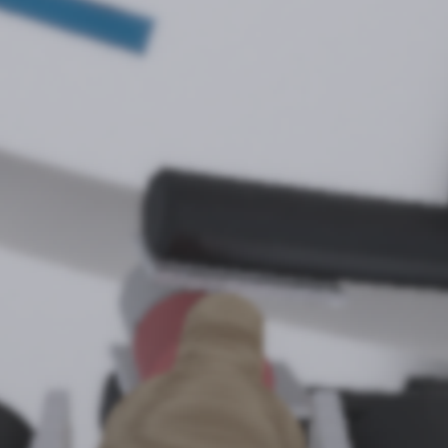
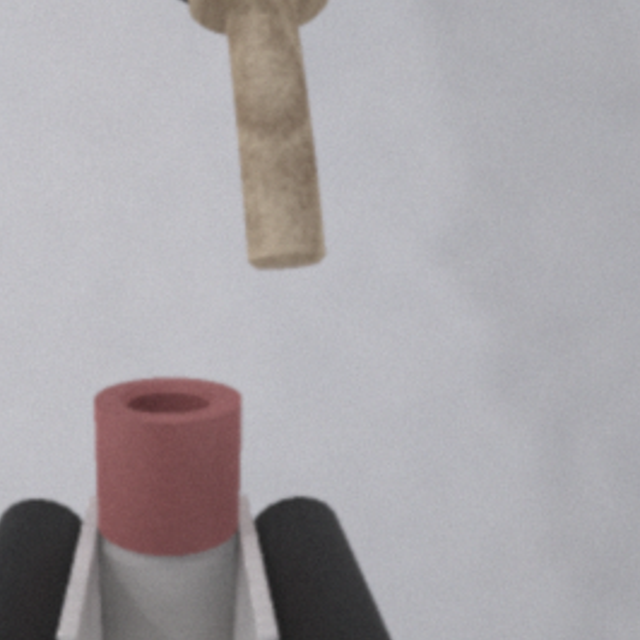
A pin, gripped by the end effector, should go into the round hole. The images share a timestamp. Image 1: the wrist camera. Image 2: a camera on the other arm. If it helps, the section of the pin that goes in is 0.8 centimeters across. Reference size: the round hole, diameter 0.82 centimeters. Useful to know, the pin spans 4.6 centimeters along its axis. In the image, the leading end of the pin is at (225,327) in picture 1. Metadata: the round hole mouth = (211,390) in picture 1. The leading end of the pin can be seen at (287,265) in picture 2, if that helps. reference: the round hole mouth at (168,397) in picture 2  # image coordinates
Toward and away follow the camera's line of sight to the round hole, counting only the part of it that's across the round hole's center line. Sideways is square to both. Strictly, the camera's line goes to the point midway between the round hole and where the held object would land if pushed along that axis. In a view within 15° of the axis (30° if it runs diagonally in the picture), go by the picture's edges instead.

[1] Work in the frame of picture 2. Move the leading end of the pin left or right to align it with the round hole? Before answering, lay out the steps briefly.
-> Tip at (287,265), round hole at (168,397)
Gap along the axis ≈ 12.4 mm
Pushed straight in, it lands at (285,384)
Its miss has a component of 117.5 px right
Scale that way ≈ 10.0 px/mm
Offset = 117.5 / 10.0 = 11.8 mm
Answer: left
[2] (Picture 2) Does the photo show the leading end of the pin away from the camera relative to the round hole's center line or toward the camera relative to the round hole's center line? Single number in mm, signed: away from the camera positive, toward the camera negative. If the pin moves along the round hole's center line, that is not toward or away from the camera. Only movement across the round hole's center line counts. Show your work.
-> Picture 2: tip at (287,265), round hole at (168,397)
Picture 1: tip at (225,327), round hole at (211,390)
Let g be the gap along the axis, d the offset away from picture 2's camera, and s the offset to the right in picture 2
s ≈ 11.7 mm
In picture 2 it looks 12.9 mm out along the axis: 0.95 g + 0.31 d - 0.03 s = 12.9
In picture 1 it looks 3.8 mm across the axis (right is positive): -0.78 d + 0.63 s = 3.8
Solving: g = 12.5 mm, d = 4.6 mm
Answer: 4.6
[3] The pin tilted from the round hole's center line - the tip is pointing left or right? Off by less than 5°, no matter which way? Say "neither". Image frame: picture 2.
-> neither
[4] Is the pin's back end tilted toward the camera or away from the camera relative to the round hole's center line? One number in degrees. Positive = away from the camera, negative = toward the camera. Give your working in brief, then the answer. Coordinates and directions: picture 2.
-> If it were straight, the pin would be seen about 83° from end-on
It's seen about 96° from end-on
Its back end leans 96 - 83 = 13° away from the camera, so its tip points toward the camera
Answer: 13
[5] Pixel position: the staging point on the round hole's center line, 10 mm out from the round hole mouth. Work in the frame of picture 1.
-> (228,428)
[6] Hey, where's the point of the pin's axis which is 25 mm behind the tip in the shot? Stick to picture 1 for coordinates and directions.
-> (207,436)
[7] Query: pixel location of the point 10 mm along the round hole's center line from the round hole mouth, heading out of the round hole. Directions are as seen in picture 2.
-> (167,298)
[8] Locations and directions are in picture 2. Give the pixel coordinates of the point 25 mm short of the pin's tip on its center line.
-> (263,37)
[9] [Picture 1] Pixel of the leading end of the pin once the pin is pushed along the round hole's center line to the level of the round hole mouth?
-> (203,286)
